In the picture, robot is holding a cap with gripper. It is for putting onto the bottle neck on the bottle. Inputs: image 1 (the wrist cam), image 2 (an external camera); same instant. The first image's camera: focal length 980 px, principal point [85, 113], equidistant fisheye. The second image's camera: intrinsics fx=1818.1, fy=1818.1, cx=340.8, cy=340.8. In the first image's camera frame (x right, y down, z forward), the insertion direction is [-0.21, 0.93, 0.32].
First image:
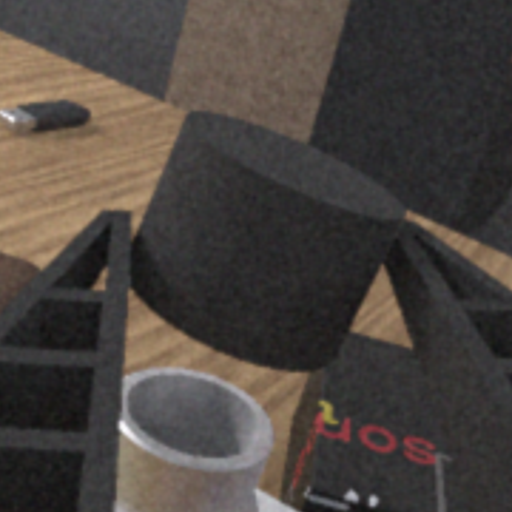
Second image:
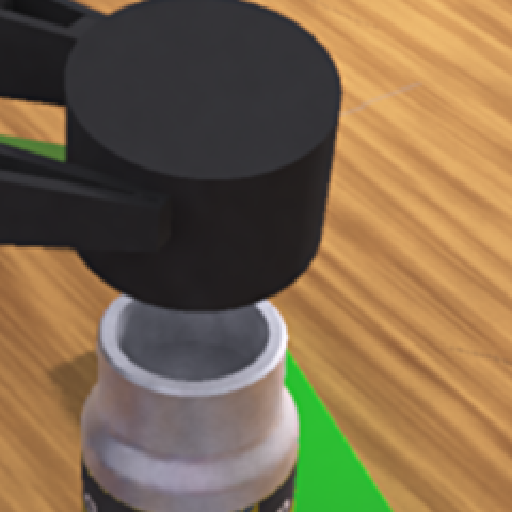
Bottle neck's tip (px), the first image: [194, 414]
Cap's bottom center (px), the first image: [229, 308]
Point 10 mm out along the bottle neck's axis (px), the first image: [215, 350]
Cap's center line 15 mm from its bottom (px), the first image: [280, 200]
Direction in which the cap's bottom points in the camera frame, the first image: [-0.36, 0.91, 0.23]
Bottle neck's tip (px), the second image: [192, 330]
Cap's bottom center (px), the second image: [195, 218]
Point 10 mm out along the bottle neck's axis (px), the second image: [193, 262]
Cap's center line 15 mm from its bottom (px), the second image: [202, 117]
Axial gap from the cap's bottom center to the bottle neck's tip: 16.2 mm
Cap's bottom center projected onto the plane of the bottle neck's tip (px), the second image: [192, 331]
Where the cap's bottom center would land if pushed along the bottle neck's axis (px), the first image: [194, 413]

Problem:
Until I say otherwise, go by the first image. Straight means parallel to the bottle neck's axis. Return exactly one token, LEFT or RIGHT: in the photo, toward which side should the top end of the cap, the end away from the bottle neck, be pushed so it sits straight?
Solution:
LEFT

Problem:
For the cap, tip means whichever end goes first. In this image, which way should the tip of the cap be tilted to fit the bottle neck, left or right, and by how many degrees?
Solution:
Right, 7 degrees

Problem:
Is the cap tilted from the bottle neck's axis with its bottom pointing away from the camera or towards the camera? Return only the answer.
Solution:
Towards

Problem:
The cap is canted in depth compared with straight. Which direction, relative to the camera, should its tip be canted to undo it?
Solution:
Away from the camera
